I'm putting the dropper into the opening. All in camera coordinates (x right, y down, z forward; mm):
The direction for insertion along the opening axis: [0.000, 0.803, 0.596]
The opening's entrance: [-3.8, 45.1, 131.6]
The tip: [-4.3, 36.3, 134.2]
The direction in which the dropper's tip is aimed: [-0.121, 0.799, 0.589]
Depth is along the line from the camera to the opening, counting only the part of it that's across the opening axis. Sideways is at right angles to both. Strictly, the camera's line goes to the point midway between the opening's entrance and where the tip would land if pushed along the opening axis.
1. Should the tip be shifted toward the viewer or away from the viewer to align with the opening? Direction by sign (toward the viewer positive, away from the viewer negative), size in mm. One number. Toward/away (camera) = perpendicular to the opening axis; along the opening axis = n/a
7.3
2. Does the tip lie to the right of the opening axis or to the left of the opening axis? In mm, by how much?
left, 0.2 mm
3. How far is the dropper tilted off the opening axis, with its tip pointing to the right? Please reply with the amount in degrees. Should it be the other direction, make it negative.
-6.9
